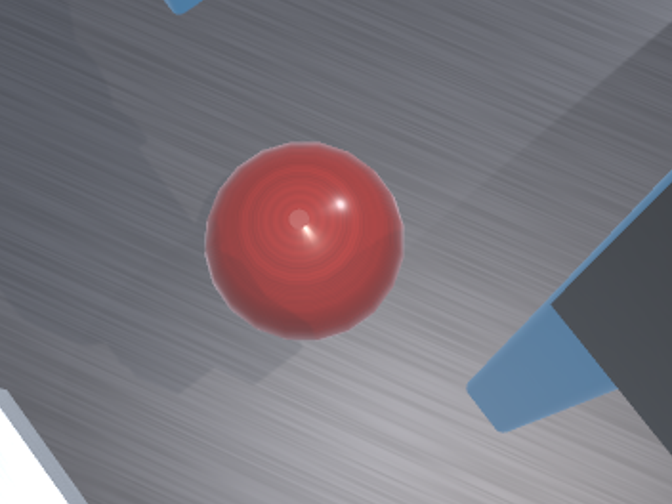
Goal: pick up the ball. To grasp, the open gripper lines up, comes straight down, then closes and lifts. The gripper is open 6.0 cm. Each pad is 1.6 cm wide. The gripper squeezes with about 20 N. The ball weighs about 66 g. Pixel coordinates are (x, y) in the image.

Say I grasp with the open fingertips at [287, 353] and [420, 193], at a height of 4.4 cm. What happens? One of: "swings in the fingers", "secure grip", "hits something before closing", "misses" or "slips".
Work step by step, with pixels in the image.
Way in: clear.
The fingers overlap it by 1.3 cm from their tips.
They meet a corner or a slope.
That's too steep for friction to hold.
Answer: slips
